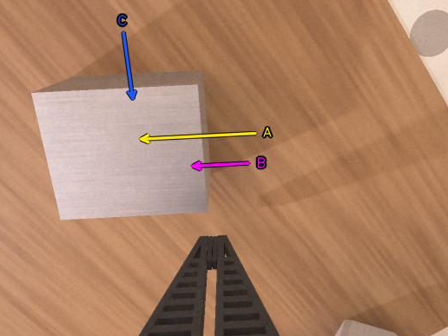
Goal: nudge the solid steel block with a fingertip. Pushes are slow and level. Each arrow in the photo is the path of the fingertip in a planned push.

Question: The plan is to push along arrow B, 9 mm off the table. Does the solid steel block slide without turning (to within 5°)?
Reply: No.
